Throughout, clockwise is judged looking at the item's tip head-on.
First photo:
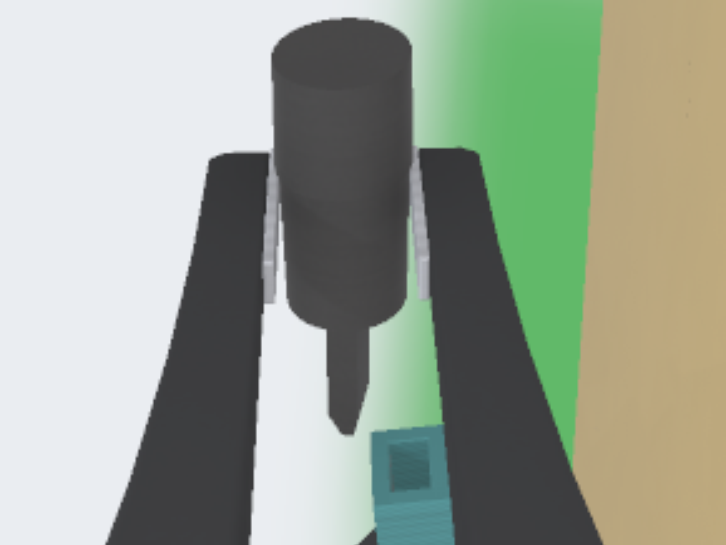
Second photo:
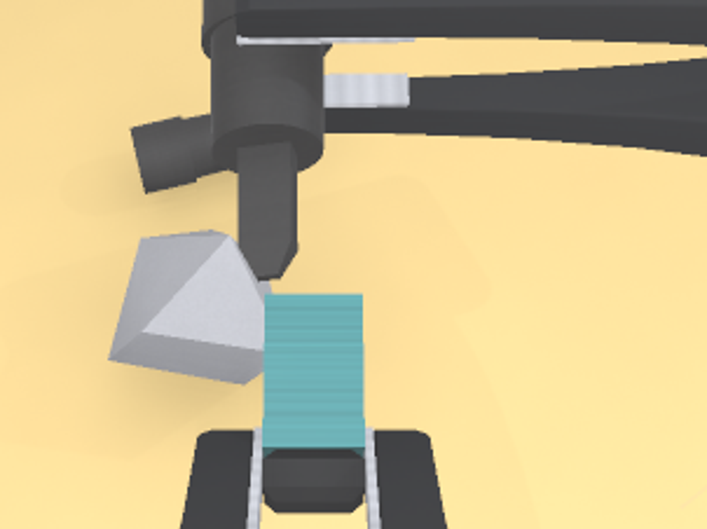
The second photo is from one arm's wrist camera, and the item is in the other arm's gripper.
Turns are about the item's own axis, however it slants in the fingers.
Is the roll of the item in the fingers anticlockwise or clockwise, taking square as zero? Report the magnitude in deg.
anticlockwise, 12 degrees
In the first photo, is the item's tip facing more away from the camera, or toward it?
away
